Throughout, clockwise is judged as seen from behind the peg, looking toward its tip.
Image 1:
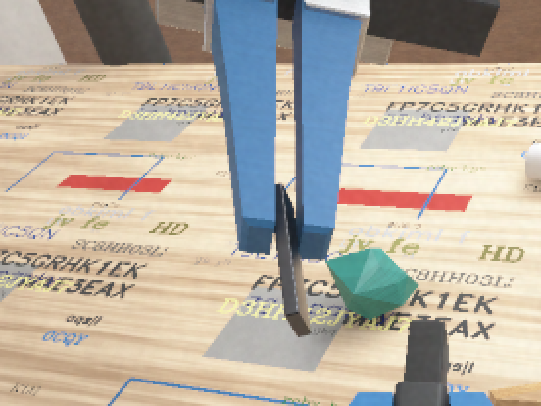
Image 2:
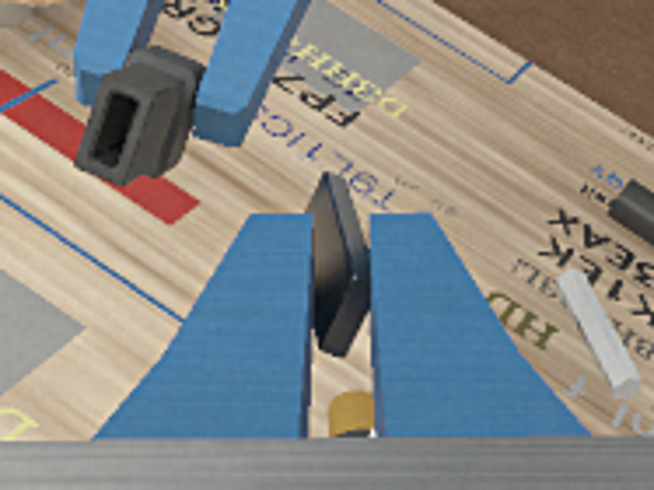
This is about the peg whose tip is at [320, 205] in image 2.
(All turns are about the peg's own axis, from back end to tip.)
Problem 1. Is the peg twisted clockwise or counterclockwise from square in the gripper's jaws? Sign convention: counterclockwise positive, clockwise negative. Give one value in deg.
-25.5
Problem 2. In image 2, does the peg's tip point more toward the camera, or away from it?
away
